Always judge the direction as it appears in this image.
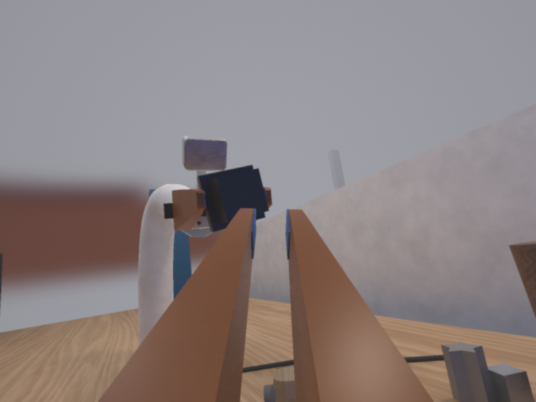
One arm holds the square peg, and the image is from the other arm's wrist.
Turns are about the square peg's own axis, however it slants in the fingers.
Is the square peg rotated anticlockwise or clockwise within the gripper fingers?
anticlockwise
